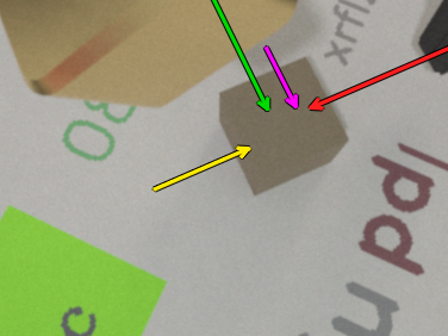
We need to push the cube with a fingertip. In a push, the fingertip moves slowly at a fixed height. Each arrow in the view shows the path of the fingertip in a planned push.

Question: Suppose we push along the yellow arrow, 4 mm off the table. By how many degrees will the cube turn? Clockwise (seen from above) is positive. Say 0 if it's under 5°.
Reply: 0
